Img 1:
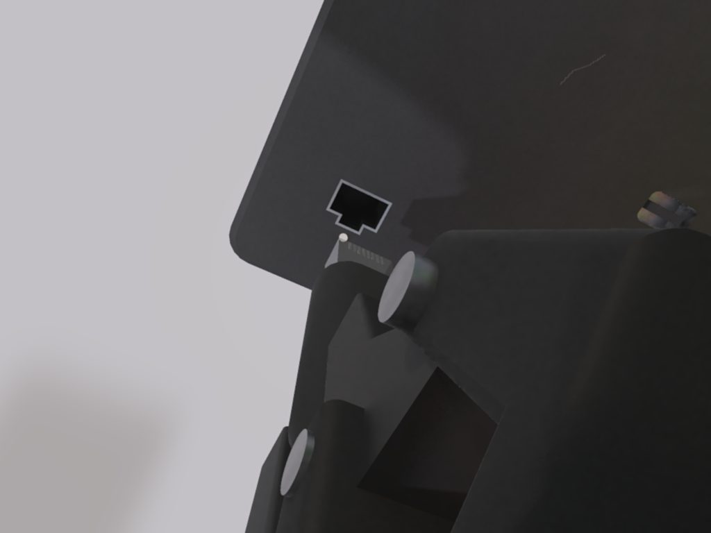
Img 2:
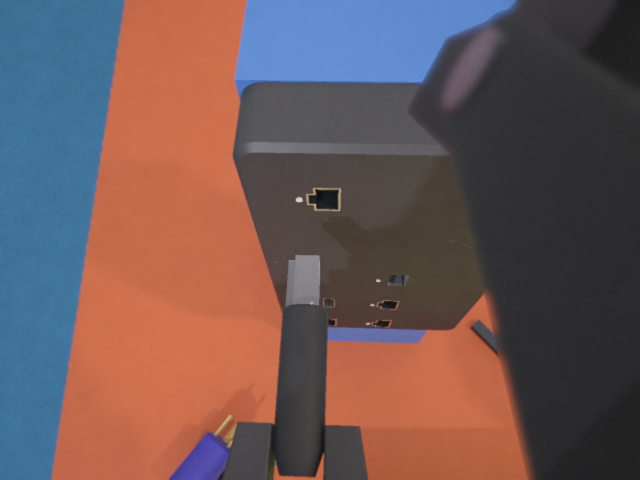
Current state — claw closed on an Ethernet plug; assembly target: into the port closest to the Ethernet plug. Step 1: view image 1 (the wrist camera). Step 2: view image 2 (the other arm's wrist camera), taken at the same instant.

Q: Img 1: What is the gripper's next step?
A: Move the Ethernet plug 0.6 mm right and 5.2 mm towards the camera. Then slide it straight in.
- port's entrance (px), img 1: [359, 206]
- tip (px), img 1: [358, 262]
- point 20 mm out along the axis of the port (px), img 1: [360, 238]
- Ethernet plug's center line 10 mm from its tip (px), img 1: [358, 284]
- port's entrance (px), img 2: [327, 199]
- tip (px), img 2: [308, 263]
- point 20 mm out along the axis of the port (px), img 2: [325, 260]
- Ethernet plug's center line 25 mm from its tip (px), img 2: [304, 349]
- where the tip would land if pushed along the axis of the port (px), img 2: [311, 202]
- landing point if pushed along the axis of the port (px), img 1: [357, 227]
